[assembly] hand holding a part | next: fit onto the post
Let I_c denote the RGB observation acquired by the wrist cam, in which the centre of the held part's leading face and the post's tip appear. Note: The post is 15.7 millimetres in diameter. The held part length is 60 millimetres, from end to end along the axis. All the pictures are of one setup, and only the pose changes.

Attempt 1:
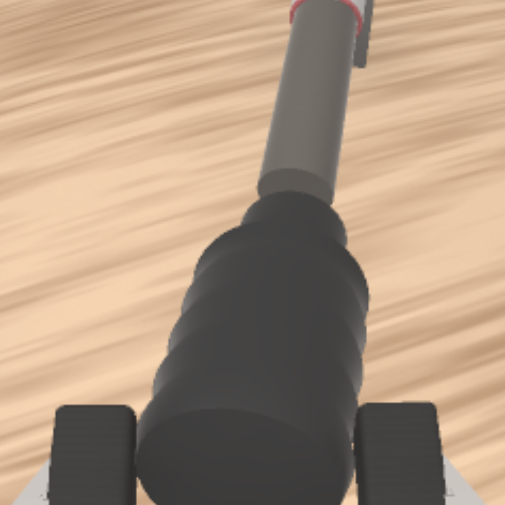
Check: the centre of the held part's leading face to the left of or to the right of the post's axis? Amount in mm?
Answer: Right, 1.1 mm
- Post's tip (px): (295, 193)
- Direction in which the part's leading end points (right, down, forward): [0.17, -0.64, 0.75]

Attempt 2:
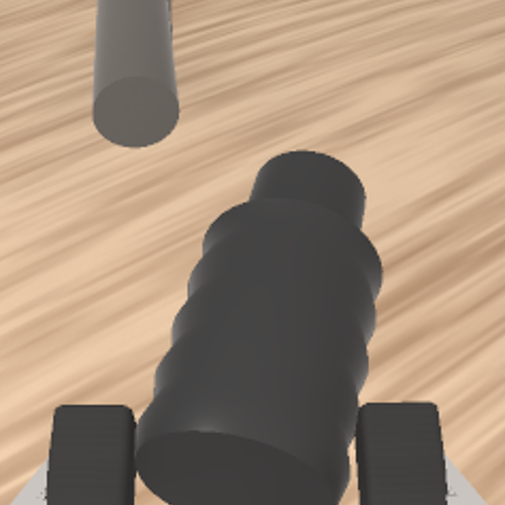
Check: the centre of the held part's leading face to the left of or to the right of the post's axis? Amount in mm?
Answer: Right, 28.3 mm
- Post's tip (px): (135, 113)
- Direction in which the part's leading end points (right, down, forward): [0.22, -0.77, 0.60]

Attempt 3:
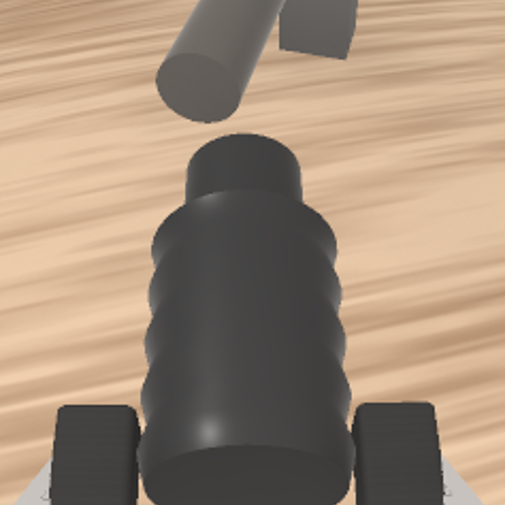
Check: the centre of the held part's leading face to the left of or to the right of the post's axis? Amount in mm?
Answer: Right, 13.6 mm
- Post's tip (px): (197, 89)
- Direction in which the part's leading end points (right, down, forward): [0.00, -0.83, 0.56]

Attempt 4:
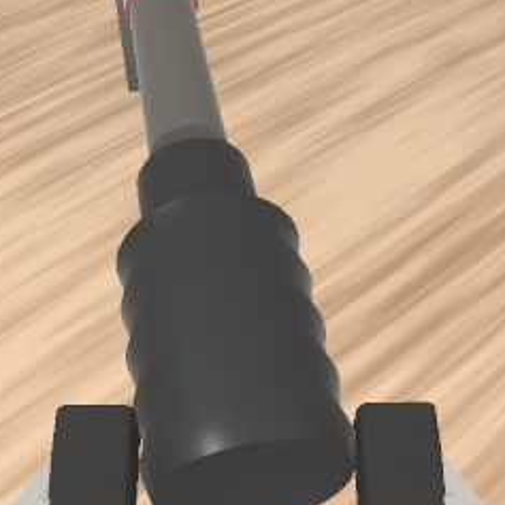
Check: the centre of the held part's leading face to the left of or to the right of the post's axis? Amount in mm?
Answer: Left, 0.1 mm
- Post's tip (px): (189, 155)
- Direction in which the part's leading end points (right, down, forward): [-0.17, -0.81, 0.56]

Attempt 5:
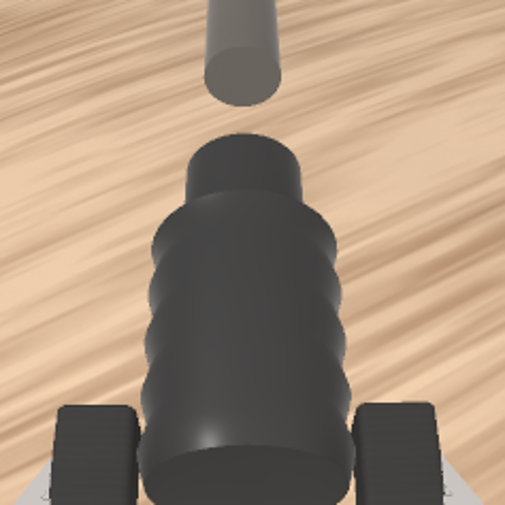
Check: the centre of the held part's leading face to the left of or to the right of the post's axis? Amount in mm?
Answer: 0.0 mm
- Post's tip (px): (242, 77)
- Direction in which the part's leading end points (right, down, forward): [0.00, -0.83, 0.56]

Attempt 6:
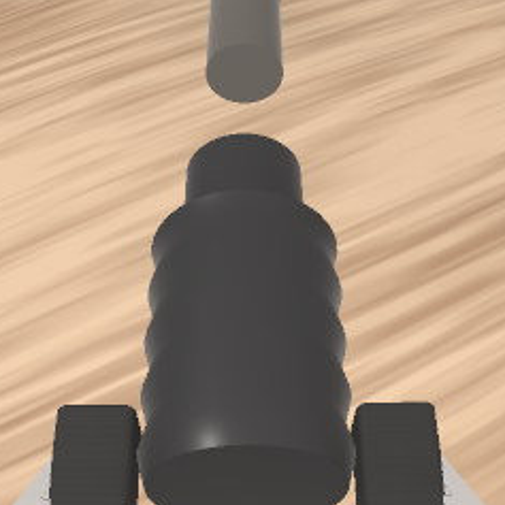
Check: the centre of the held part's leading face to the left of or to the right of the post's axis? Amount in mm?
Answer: 0.0 mm
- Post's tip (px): (244, 74)
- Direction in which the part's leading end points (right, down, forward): [0.00, -0.83, 0.56]
